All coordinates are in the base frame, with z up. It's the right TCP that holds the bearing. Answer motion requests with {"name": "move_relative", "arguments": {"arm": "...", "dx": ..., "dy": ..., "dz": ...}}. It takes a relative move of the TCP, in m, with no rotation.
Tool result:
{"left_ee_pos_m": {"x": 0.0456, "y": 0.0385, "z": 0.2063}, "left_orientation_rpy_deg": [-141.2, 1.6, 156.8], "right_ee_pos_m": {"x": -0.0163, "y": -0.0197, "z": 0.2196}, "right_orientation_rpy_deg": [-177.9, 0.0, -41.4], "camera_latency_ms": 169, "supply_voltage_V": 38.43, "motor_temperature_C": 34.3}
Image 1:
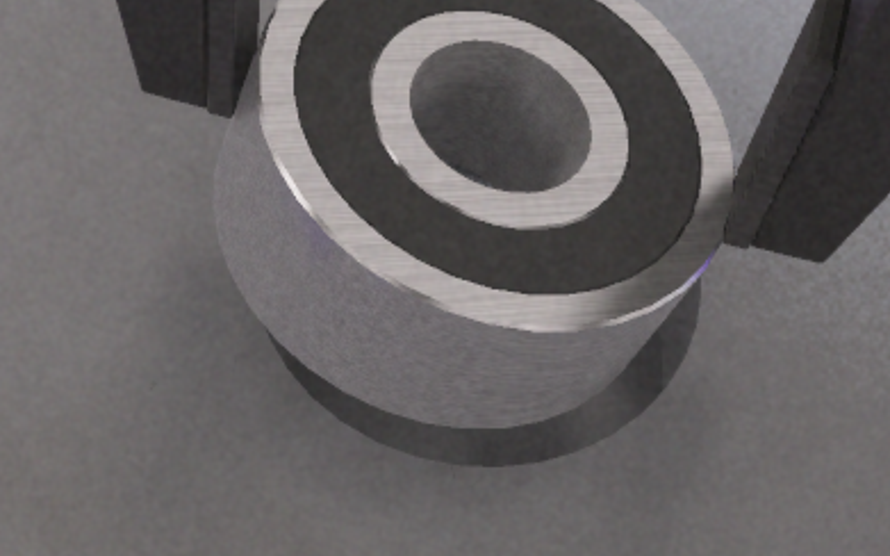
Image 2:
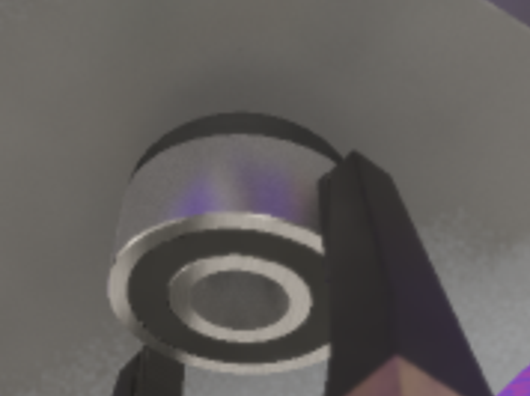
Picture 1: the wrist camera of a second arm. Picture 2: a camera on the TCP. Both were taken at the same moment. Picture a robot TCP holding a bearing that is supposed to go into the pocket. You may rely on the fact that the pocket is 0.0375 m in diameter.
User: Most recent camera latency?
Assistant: 169 ms

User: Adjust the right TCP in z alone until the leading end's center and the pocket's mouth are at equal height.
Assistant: {"name": "move_relative", "arguments": {"arm": "right", "dx": 0.0000, "dy": 0.0000, "dz": -0.0072}}
